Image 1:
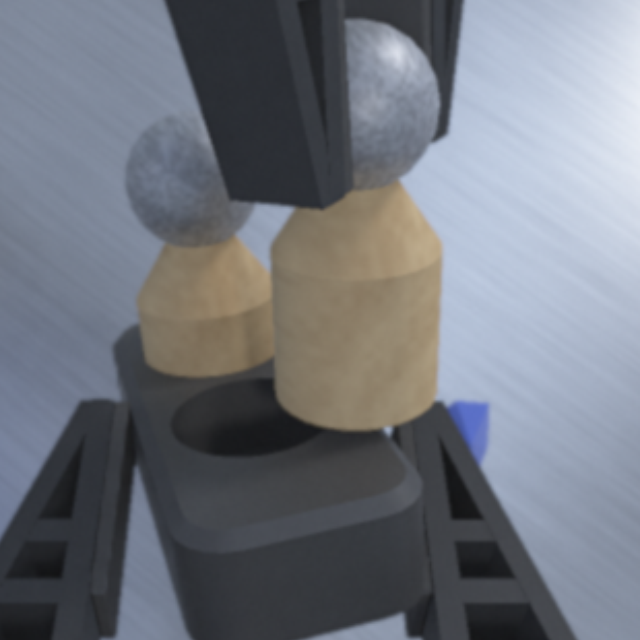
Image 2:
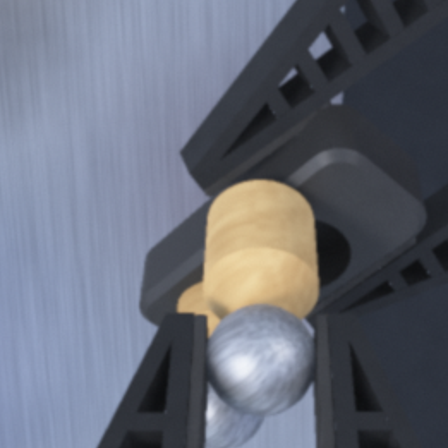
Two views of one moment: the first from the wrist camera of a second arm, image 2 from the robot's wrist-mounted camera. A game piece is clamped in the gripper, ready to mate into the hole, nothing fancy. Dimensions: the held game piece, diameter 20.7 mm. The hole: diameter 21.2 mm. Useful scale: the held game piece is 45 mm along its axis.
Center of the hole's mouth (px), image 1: [252, 414]
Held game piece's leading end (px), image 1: [356, 390]
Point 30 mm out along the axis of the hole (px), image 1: [226, 188]
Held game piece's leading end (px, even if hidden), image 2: [260, 222]
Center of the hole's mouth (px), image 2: [300, 256]
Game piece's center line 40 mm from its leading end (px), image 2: [261, 377]
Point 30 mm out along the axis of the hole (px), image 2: [304, 370]
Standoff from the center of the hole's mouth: 1.7 mm
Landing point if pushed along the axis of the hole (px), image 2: [260, 216]
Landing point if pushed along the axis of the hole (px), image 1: [357, 402]
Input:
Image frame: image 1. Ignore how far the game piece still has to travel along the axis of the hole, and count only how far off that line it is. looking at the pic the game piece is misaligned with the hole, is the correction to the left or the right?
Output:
to the left
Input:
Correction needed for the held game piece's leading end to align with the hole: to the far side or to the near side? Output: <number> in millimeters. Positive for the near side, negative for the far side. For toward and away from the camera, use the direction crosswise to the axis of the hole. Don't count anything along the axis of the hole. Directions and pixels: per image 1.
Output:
0.9
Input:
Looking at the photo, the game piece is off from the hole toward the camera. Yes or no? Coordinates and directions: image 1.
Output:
No
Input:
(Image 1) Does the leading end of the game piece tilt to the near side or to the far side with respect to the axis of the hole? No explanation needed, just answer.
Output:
Far side
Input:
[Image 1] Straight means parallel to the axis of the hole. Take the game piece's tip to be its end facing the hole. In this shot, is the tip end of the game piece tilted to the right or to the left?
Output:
It's tilted to the left.
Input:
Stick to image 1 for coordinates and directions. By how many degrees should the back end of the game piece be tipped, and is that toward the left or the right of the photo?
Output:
2.6°, toward the left.
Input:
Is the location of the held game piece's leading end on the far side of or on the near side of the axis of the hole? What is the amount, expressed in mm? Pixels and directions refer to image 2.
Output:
Near side, 11.3 mm
